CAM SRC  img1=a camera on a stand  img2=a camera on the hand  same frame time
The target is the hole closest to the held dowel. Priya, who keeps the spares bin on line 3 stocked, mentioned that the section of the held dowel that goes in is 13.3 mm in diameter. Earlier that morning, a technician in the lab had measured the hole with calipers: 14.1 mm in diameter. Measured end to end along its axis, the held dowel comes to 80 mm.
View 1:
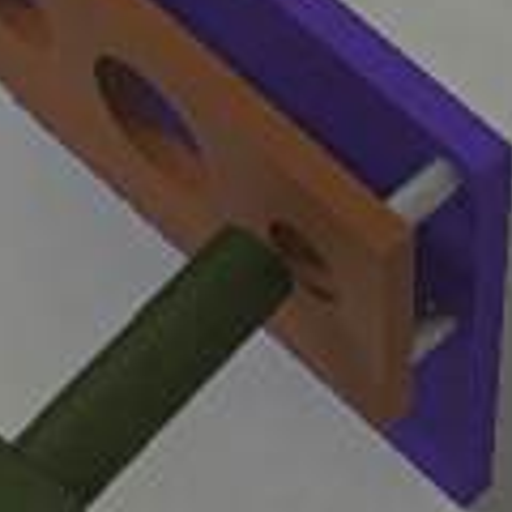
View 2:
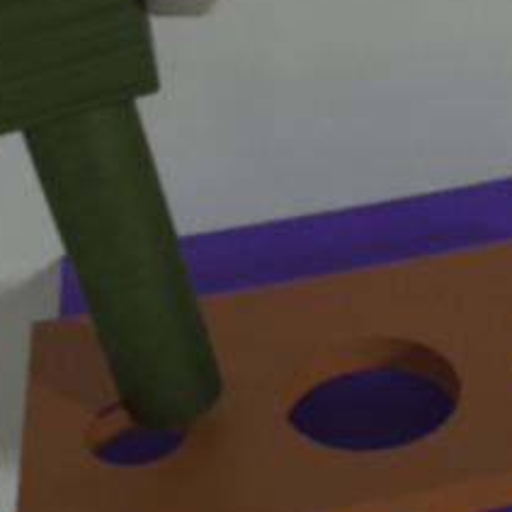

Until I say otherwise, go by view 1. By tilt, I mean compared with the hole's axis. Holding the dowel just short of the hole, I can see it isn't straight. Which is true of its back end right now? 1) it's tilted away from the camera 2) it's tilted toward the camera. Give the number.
2
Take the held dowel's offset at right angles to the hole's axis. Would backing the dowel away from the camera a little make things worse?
Yes
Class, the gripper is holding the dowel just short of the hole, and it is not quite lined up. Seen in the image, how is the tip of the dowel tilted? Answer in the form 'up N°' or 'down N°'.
up 6°
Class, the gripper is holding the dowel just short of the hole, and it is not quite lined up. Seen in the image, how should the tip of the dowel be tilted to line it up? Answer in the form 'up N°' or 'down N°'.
down 6°
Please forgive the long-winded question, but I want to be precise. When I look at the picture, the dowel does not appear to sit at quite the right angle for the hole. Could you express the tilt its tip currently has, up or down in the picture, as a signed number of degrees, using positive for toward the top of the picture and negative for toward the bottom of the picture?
+6°
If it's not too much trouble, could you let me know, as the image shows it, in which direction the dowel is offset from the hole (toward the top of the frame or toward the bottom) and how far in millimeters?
Toward the top of the frame, 4.2 mm
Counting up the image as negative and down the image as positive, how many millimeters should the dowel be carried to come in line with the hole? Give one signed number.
+4.2 mm
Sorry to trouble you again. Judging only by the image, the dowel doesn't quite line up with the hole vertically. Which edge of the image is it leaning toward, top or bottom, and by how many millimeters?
Top, 4.2 mm
